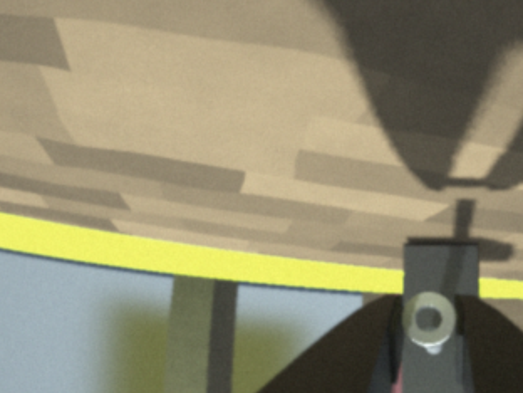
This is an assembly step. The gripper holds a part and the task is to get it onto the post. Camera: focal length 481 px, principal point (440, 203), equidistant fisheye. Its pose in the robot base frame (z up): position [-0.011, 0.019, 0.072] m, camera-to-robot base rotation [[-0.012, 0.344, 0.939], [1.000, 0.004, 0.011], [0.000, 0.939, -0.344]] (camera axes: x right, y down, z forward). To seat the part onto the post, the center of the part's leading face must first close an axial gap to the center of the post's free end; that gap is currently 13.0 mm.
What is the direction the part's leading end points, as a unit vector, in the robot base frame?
[1.00, 0.01, 0.00]
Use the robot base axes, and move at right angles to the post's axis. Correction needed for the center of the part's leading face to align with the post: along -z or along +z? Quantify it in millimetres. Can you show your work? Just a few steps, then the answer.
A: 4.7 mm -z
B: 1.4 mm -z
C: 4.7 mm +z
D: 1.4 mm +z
Move right ≈ 0.8 mm, along [-0.01, 1.00, 0.00]
Move toward the bottom of the picture ≈ 4.7 mm, along [0.00, 0.00, 1.00]
z: 0.8 × 0.0 + 4.7 × 1.0 = 4.7 mm
Final answer: C
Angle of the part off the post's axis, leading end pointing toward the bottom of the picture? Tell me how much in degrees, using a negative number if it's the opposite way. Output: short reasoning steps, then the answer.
Leading end at (429, 320)
10 mm back along its center line: (428, 317)
If it were straight, that would be at (428, 317)
The difference has a component of 0.0 px toward the top of the picture
At about 2.99 px/mm, that's 0.0 / 2.99 = 0.0 mm
Its back end leans asin(0.0 / 10) = 0° that way
Final answer: 0
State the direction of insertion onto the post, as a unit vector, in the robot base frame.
[1.00, 0.01, 0.00]
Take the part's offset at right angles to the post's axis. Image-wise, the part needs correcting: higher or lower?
Lower
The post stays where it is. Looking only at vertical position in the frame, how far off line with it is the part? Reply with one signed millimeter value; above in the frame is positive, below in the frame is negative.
+4.7 mm
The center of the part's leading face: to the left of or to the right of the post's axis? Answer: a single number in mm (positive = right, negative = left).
-0.8
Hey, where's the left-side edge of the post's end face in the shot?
(421, 336)
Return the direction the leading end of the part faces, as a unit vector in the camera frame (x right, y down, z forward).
[0.00, 0.34, 0.94]
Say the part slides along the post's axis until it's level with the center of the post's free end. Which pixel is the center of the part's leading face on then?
(429, 324)
